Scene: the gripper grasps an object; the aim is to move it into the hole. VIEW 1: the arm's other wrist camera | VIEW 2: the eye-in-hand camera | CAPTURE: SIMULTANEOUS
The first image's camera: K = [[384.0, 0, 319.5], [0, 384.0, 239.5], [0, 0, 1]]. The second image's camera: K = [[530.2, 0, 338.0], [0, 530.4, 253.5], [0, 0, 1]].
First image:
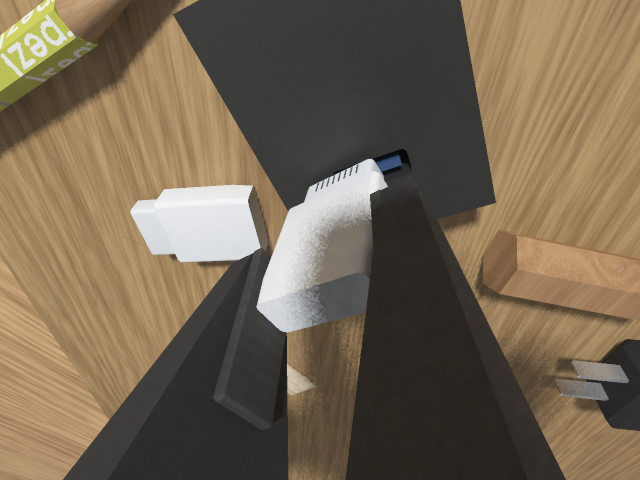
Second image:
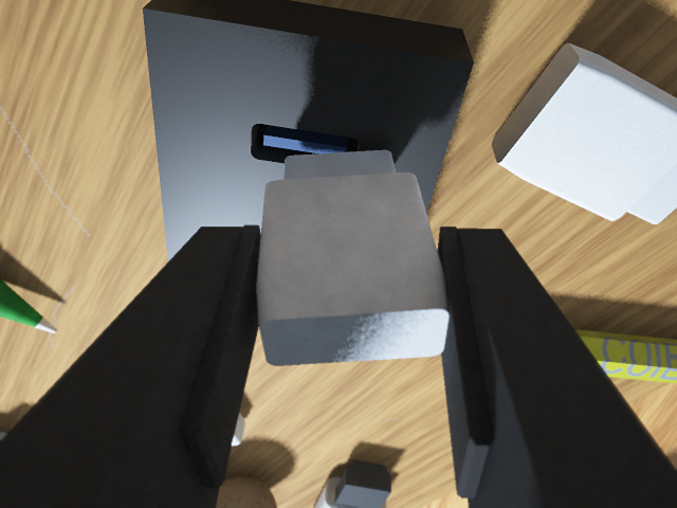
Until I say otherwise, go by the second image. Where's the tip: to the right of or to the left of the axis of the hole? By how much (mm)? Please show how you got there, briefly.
Tip at (338, 168), hole at (304, 149)
Gap along the axis ≈ 2.6 mm
Pushed straight in, it lands at (339, 160)
Its miss has a component of 36.4 px right
Scale that way ≈ 6.02 px/mm
Offset = 36.4 / 6.02 = 6.0 mm
Answer: 6.0 mm right

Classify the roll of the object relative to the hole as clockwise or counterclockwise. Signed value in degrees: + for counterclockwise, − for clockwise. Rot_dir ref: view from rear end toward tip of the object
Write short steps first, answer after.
Across its tip, its midline runs from (285, 171) to (391, 165)
Matched to the hole, that would run from (285, 163) to (390, 173)
So it's rolled about 10° counterclockwise
Answer: 10

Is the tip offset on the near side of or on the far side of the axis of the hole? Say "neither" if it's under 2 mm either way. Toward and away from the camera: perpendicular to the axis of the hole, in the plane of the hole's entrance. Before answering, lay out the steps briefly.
The second image: tip at (338, 168), hole at (304, 149)
The first image: tip at (345, 183), hole at (371, 173)
Let g be the gap along the axis, d the offset away from the second image's camera, and s the offset to the right in the second image
s ≈ 6.0 mm
In the second image it looks 1.8 mm out along the axis: 0.51 g + 0.86 d - 0.06 s = 1.8
In the first image it looks 1.7 mm out along the axis: 0.5 g - 0.84 d + 0.2 s = 1.7
Solving: g = 2.6 mm, d = 1.0 mm
Answer: neither

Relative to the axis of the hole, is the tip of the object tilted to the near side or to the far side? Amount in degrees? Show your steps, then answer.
Tip at (338, 168)
30 mm back along its center line: (351, 305)
If it were straight, that would be at (323, 301)
The difference has a component of 0.6 px to the far side
At about 5.72 px/mm, that's 0.6 / 5.72 = 0.1 mm
Its rear end leans asin(0.1 / 30) = 0° that way
Answer: 0 degrees

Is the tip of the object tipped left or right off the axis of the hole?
Left
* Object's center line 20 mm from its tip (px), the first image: (332, 242)
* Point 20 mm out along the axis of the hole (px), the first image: (375, 226)
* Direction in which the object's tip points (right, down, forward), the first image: [0.17, -0.66, 0.73]
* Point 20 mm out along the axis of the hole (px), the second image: (288, 223)
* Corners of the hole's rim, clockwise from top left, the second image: (251, 122), (360, 139), (354, 174), (250, 158)
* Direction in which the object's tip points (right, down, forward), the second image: [-0.05, -0.67, 0.74]
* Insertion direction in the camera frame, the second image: [0.06, -0.66, 0.75]
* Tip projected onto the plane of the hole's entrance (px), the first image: (345, 177)

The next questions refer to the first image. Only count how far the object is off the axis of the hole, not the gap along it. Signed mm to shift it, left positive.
-6.1 mm
